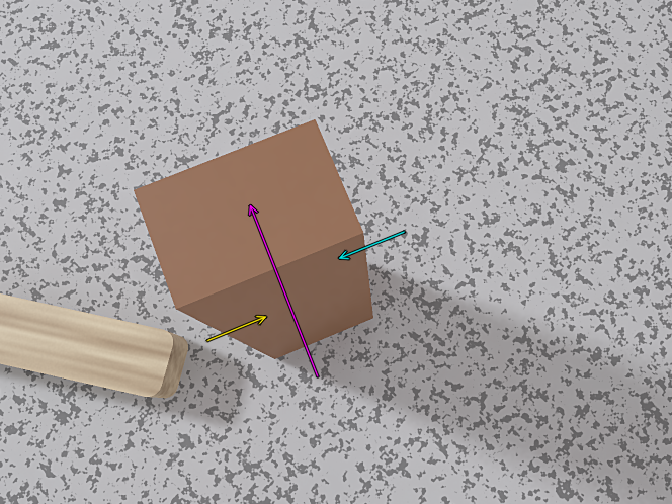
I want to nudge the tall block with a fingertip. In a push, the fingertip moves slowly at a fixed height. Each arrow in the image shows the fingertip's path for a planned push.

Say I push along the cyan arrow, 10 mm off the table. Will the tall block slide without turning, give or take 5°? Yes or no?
No
